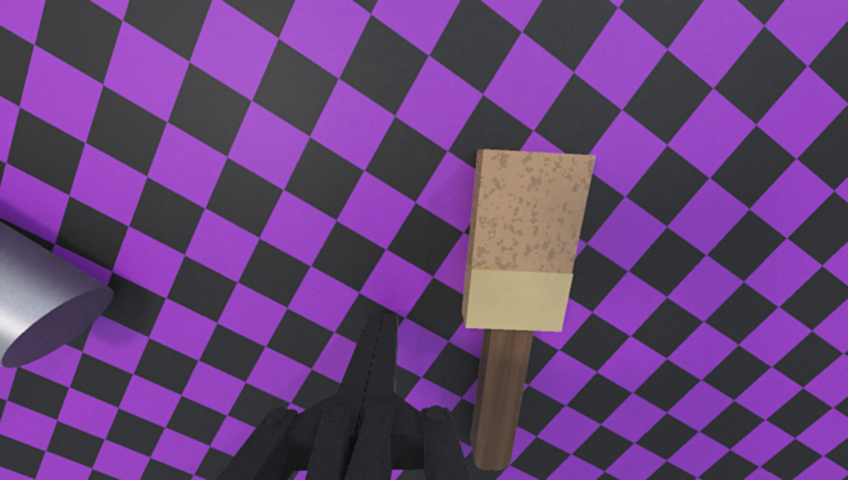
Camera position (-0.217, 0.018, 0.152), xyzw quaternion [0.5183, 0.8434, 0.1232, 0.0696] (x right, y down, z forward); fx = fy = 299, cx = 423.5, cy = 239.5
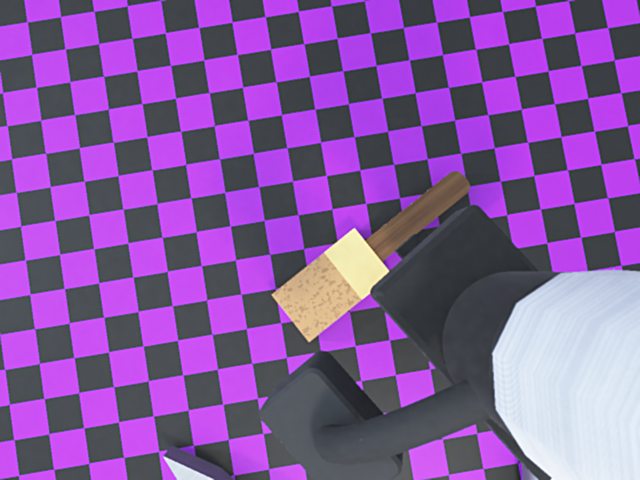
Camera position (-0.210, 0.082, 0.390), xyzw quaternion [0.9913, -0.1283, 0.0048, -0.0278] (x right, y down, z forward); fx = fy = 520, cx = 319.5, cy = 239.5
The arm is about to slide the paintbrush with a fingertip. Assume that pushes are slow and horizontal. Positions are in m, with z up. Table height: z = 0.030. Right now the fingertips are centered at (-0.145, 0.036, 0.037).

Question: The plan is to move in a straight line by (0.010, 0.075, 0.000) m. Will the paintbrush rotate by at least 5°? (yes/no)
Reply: yes

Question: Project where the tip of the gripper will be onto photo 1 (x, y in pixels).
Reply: (516, 403)

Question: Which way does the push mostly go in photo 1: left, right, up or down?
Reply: right

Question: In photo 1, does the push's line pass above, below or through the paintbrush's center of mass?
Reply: Below it

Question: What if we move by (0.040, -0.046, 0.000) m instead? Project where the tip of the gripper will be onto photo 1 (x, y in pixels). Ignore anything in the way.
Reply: (252, 354)
